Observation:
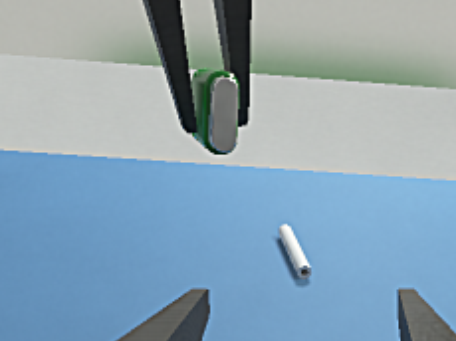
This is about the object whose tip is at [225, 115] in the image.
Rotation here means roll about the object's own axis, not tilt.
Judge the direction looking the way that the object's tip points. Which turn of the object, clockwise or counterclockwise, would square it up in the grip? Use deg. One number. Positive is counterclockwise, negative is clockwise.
-9.8
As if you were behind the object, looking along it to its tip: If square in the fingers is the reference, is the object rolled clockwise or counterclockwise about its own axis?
counterclockwise
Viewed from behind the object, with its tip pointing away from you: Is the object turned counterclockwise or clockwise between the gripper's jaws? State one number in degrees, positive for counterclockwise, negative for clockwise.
9.8
